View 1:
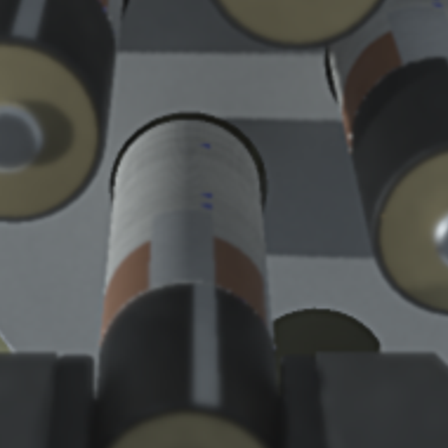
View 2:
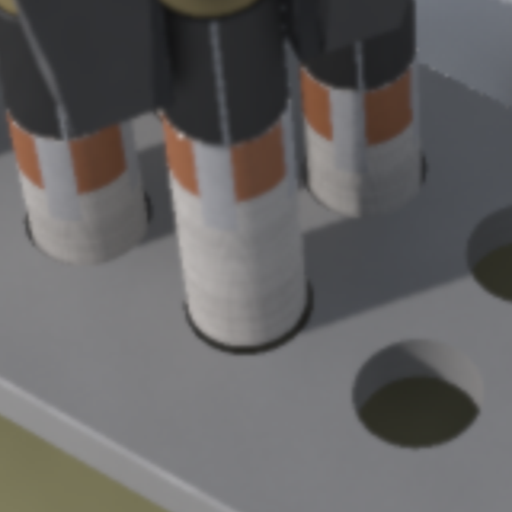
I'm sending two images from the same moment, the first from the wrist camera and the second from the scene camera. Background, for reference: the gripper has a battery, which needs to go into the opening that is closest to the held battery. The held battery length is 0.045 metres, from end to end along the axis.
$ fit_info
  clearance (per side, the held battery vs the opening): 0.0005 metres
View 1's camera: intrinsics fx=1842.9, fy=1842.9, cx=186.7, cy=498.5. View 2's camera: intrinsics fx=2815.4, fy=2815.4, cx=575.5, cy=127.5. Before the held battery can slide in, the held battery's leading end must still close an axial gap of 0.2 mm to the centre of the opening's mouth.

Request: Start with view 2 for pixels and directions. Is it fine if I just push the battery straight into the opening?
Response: Yes. It's lined up and straight, so push it straight in.
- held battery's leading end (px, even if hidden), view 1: [187, 187]
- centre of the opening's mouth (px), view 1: [188, 188]
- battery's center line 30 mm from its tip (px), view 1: [187, 373]
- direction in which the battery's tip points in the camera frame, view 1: [0.00, -0.51, 0.86]
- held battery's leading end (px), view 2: [247, 300]
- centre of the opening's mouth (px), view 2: [249, 302]
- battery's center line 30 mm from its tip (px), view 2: [223, 84]
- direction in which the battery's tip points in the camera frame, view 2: [-0.03, 0.63, 0.78]
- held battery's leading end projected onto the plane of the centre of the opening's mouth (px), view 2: [247, 301]
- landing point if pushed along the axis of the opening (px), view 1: [187, 186]
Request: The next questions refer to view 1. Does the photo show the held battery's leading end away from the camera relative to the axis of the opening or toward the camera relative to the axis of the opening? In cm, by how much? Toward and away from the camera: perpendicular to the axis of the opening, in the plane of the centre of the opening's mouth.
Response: toward, 0.01 cm
